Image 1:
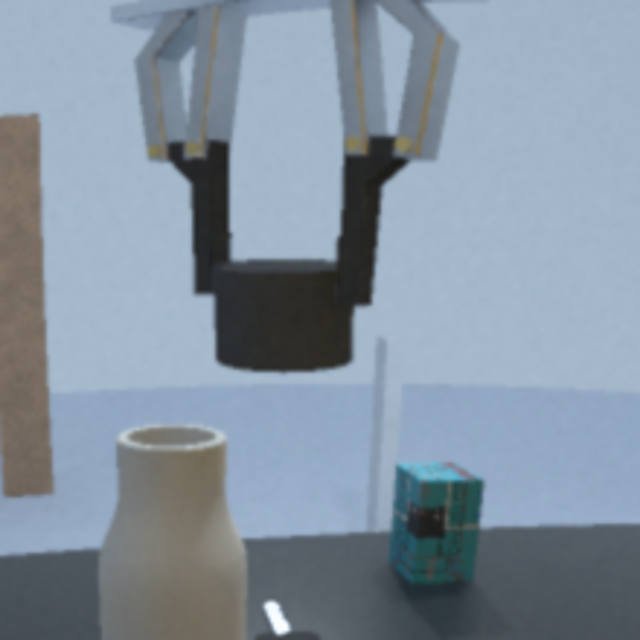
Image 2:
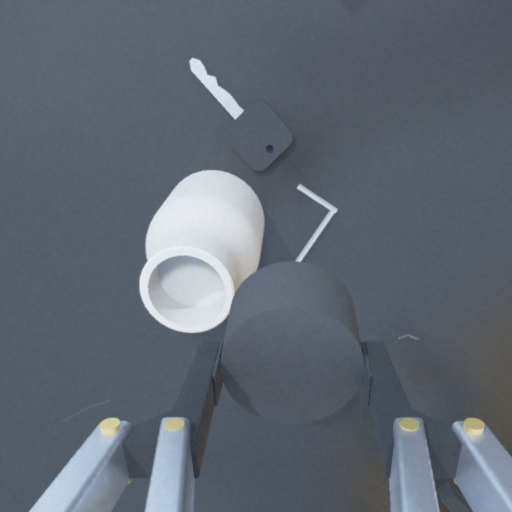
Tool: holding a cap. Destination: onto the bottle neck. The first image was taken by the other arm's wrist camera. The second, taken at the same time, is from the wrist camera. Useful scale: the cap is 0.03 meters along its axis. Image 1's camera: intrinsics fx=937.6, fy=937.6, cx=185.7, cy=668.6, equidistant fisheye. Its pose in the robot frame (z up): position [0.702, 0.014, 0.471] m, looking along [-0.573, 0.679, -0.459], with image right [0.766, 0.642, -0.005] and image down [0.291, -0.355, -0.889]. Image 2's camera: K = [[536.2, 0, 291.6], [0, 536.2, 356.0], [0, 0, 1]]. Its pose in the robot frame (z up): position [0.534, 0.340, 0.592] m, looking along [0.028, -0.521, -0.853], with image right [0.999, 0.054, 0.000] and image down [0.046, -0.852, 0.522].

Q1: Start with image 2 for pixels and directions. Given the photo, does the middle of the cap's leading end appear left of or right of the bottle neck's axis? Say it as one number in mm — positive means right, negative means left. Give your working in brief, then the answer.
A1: Leading end at (292, 318), bottle neck at (186, 292)
Gap along the axis ≈ 30.0 mm
Pushed straight on, it lands at (292, 282)
Its miss has a component of 101.2 px right
Scale that way ≈ 2.57 px/mm
Offset = 101.2 / 2.57 = 39.4 mm
Answer: +39.4
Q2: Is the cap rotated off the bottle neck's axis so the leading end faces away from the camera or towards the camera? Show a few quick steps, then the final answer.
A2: If it were straight, the cap would be seen about 27° from end-on
It's seen about 31° from end-on
Its rear end leans 31 - 27 = 4° away from the camera, so its leading end points towards the camera
Answer: Towards
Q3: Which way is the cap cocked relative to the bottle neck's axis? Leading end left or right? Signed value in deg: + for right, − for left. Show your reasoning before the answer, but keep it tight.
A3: Leading end at (292, 318)
20 mm back along its center line: (292, 351)
If it were straight, that would be at (292, 347)
The difference has a component of 1.0 px right
At about 3.19 px/mm, that's 1.0 / 3.19 = 0.3 mm
Its rear end leans asin(0.3 / 20) = 1° that way, so its leading end points left
Answer: -1
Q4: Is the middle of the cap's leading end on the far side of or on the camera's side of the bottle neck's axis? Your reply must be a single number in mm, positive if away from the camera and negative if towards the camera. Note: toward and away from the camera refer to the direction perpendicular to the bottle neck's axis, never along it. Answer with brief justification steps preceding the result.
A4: Image 2: leading end at (292, 318), bottle neck at (186, 292)
Image 1: leading end at (284, 358), bottle neck at (171, 435)
Let g be the gap along the axis, d the offset away from image 2's camera, and s the offset to the right in image 2
s ≈ 39.4 mm
In image 2 it looks -5.4 mm out along the axis: 0.45 g + 0.87 d - 0.18 s = -5.4
In image 1 it looks 24.2 mm out along the axis: 0.97 g - 0.14 d - 0.18 s = 24.2
Solving: g = 30.3 mm, d = -13.7 mm
Answer: -13.7
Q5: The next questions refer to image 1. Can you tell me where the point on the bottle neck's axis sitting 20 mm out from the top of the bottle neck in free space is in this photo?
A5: (170, 378)
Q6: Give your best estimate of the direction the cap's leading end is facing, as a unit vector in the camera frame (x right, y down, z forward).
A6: [0.05, 0.86, 0.51]
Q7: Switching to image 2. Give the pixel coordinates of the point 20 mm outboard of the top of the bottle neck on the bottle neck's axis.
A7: (177, 315)
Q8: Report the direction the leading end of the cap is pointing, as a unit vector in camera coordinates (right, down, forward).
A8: [0.00, -0.58, 0.82]
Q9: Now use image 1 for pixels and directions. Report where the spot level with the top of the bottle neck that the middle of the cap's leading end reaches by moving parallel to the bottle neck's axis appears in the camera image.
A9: (282, 451)
